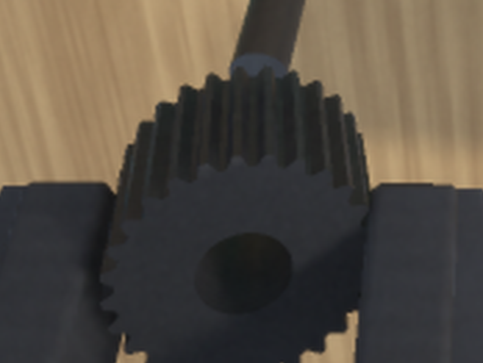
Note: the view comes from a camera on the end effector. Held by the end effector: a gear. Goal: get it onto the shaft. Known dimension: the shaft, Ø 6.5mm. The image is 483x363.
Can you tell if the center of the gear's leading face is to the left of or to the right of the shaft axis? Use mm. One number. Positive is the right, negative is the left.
1
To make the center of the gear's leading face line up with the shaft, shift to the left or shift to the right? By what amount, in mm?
left, 1 mm
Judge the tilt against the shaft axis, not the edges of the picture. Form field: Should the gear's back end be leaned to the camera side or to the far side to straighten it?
The back end should be leaned 19° to the far side.
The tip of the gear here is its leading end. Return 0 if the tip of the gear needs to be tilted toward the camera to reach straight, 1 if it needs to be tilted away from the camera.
0
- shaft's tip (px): [258, 73]
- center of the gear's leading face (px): [245, 171]
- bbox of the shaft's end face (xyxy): [229, 53, 287, 93]
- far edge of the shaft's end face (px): [253, 92]
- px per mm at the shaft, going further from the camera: 6.1
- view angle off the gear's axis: 37°
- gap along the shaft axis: 12 mm
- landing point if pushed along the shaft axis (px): [270, 74]
